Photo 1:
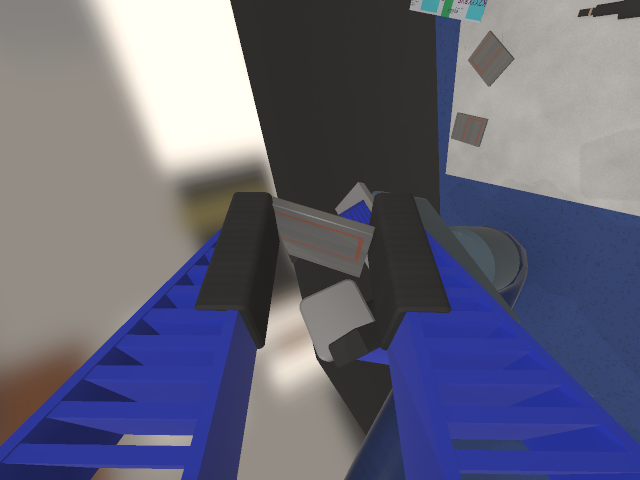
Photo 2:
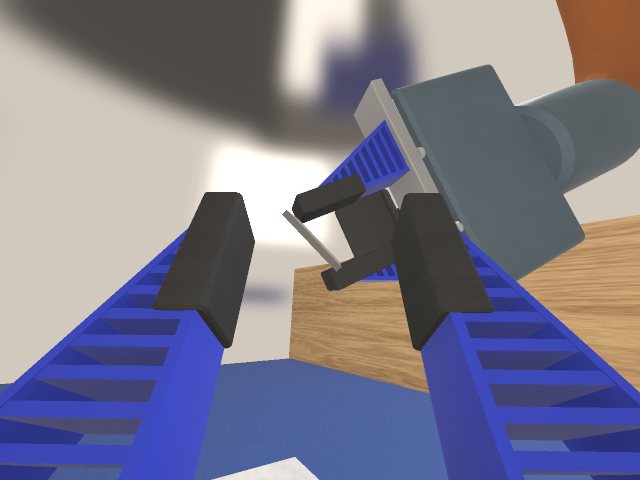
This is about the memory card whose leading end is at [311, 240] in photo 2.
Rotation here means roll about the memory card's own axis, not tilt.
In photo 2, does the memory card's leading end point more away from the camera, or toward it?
Toward

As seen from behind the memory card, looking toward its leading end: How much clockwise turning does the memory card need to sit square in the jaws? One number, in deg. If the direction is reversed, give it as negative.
-19.5

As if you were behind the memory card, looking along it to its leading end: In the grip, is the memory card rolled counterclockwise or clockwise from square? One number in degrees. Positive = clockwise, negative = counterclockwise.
19.5

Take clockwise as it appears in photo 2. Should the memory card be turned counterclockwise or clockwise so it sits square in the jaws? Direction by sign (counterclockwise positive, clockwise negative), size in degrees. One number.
-19.5
